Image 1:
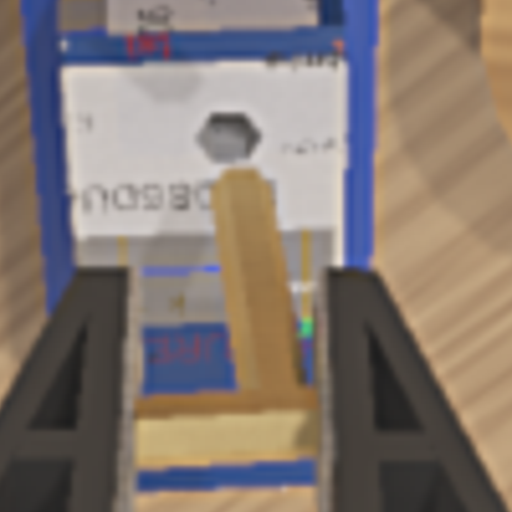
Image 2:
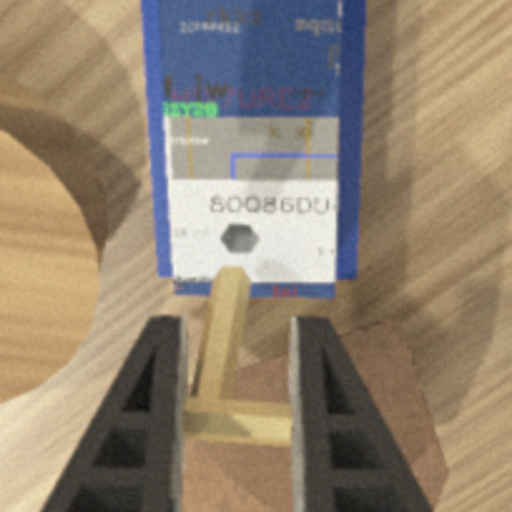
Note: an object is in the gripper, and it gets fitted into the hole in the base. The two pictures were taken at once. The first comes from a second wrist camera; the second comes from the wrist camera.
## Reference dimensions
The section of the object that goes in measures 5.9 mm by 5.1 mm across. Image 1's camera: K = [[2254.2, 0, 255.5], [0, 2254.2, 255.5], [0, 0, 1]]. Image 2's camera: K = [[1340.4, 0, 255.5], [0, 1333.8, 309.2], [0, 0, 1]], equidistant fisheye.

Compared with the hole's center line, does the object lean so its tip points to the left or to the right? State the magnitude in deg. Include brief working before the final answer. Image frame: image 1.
Tip at [240, 187]
30 mm back along its center line: [275, 397]
If it were straight, that would be at [255, 399]
The difference has a component of 20.1 px to the right
At about 12.28 px/mm, that's 20.1 / 12.28 = 1.6 mm
Its rear end leans asin(1.6 / 30) = 3° that way, so its tip points to the left
So: Left, 3°
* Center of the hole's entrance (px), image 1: [228, 138]
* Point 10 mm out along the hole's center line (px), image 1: [232, 198]
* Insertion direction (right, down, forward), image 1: [-0.05, -0.60, 0.80]
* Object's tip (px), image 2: [232, 277]
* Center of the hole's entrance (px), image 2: [239, 238]
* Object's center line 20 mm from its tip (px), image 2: [217, 358]
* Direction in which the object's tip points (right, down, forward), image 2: [0.09, -0.60, 0.79]
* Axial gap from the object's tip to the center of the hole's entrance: 9.6 mm
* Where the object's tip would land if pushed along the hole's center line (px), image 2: [235, 243]
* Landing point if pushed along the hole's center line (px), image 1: [235, 130]
